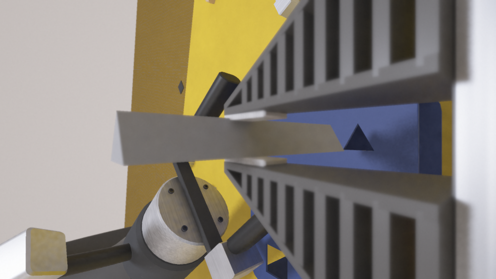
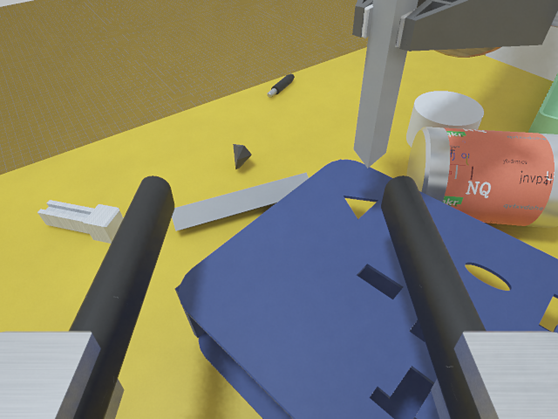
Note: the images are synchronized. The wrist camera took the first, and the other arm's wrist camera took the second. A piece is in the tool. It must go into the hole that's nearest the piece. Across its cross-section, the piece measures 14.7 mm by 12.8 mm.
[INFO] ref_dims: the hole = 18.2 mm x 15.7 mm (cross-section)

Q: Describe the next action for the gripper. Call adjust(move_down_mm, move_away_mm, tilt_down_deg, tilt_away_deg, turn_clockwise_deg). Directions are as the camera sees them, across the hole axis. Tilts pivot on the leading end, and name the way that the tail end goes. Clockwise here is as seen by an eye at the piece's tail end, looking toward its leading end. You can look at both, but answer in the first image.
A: adjust(-0.1, 0.7, 0, 0, 0)
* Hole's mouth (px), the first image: x=357, y=141
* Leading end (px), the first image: x=330, y=141
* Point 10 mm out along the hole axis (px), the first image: x=349, y=141
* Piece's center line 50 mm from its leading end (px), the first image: x=254, y=143
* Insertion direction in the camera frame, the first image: [0.77, 0.00, 0.63]
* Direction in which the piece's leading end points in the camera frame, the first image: [0.77, 0.00, 0.63]
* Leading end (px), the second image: x=368, y=156
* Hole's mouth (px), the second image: x=359, y=204
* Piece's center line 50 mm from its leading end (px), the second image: x=388, y=44
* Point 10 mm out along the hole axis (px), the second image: x=362, y=190
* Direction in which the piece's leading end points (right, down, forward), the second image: [0.03, 0.70, 0.71]
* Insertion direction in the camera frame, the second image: [0.03, 0.70, 0.71]
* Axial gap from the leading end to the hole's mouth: 30.2 mm
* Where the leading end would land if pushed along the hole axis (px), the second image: x=360, y=204
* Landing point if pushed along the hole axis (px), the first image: x=359, y=141
